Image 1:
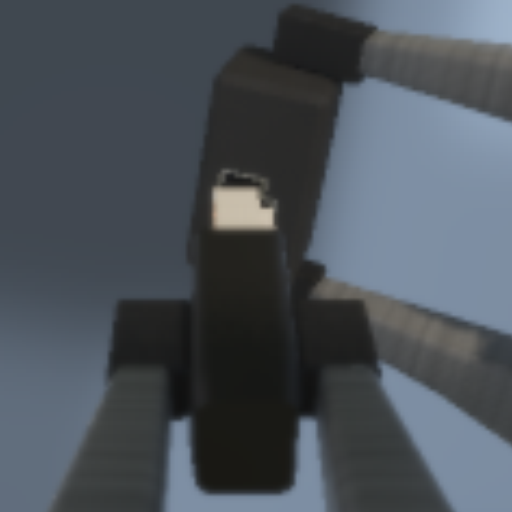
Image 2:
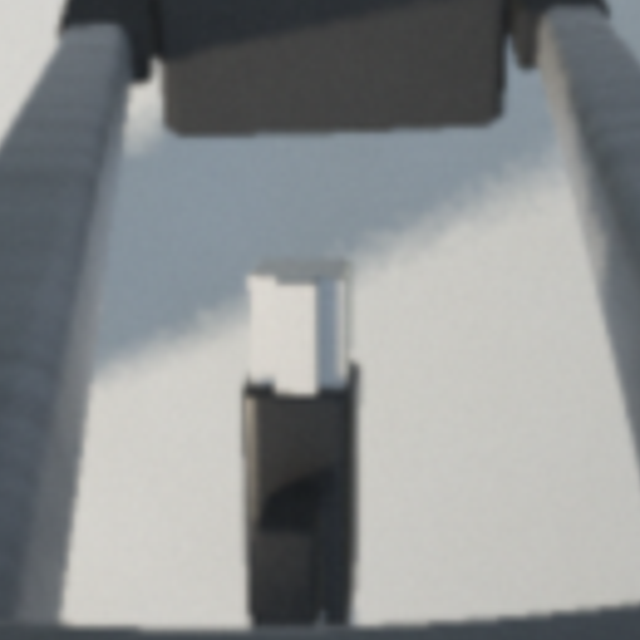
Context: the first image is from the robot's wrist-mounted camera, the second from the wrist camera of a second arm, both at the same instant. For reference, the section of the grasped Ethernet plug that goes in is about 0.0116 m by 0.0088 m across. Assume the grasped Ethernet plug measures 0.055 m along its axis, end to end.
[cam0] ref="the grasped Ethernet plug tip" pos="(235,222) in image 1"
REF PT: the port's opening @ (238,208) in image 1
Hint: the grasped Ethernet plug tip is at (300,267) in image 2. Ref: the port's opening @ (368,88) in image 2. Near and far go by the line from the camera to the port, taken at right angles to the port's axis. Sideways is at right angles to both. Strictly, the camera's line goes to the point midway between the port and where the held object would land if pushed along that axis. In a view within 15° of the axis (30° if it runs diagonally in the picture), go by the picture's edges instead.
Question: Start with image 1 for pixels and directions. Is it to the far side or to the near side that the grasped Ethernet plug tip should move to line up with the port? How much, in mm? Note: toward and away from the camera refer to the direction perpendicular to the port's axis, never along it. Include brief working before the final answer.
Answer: Image 1: tip at (235,222), port at (238,208)
Image 2: tip at (300,267), port at (368,88)
Let g be the gap along the axis, d the offset away from image 1's camera, and s the offset to the right in image 1
s ≈ 0.8 mm
In image 1 it looks 2.1 mm out along the axis: 0.45 g + 0.89 d = 2.1
In image 2 it looks 22.1 mm out along the axis: 0.89 g - 0.17 d + 0.43 s = 22.1
Solving: g = 22.7 mm, d = -9.1 mm
Answer: 9.1 mm to the far side
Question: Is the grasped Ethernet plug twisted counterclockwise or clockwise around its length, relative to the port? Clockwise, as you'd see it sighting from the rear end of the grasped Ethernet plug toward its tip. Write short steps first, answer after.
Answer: Across its tip, its midline runs from (206,222) to (264,222)
Matched to the port, that would run from (206,218) to (264,226)
So it's rolled about 9° counterclockwise
Answer: counterclockwise
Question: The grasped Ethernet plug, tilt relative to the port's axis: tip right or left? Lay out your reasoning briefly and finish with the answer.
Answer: Tip at (235,222)
50 mm back along its center line: (245,420)
If it were straight, that would be at (130,400)
The difference has a component of 108.2 px right
At about 8.89 px/mm, that's 108.2 / 8.89 = 12.2 mm
Its rear end leans asin(12.2 / 50) = 14° that way, so its tip points left
Answer: left
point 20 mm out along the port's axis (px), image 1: (208,257)
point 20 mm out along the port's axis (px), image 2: (367,230)
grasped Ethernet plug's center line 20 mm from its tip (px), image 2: (302,410)
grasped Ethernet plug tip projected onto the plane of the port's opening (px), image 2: (296,106)
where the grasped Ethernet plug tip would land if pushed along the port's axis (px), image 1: (266,169)
